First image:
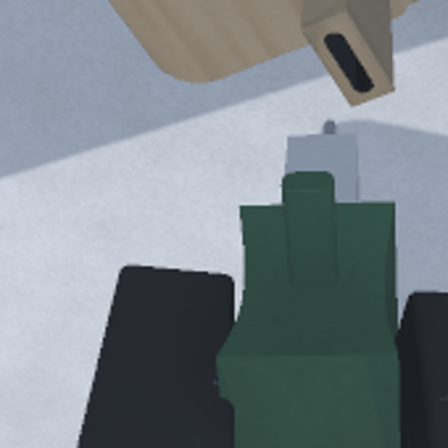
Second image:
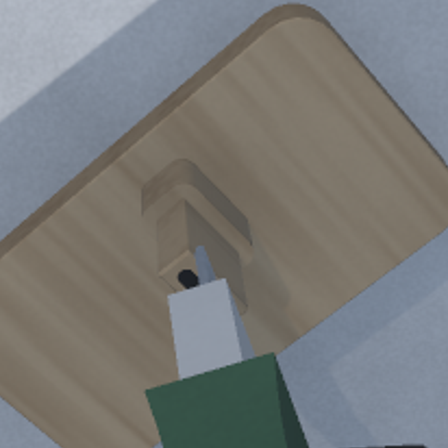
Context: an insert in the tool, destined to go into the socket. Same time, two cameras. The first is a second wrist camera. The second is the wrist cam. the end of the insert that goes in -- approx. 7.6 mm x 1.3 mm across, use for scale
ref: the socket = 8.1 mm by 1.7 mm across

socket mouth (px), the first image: [349, 63]
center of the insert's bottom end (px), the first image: [331, 143]
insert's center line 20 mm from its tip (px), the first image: [326, 260]
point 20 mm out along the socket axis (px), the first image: [350, 208]
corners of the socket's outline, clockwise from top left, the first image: [323, 38], [339, 31], [374, 87], [358, 93]
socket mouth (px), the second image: [203, 293]
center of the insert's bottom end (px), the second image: [205, 262]
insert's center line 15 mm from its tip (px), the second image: [223, 354]
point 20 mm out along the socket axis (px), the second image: [213, 388]
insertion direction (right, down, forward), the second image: [-0.05, -0.47, 0.88]
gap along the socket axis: 5 mm
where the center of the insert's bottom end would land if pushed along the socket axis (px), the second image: [203, 244]
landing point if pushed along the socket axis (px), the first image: [332, 112]

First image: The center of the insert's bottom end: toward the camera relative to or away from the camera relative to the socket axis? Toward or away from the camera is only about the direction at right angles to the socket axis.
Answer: away

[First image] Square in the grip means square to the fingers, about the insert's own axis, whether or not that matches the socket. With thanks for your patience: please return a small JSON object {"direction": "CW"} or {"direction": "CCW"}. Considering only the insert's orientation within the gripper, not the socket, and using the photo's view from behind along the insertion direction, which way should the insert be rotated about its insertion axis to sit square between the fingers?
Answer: {"direction": "CW"}

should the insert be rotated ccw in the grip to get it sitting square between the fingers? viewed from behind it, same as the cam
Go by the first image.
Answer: no

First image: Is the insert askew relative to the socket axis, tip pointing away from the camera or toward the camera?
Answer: away

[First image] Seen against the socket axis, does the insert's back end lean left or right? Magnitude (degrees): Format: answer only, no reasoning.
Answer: 1° left

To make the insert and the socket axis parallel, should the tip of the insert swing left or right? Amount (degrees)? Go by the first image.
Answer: 1° left

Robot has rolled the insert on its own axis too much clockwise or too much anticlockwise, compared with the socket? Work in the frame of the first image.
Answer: clockwise

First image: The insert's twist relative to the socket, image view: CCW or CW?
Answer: CW

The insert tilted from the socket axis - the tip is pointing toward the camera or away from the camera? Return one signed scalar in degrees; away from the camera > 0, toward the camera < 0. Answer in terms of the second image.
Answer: -12

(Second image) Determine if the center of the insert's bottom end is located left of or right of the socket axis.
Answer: right

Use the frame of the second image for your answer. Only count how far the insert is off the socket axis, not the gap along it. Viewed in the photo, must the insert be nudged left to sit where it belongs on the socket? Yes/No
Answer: Yes
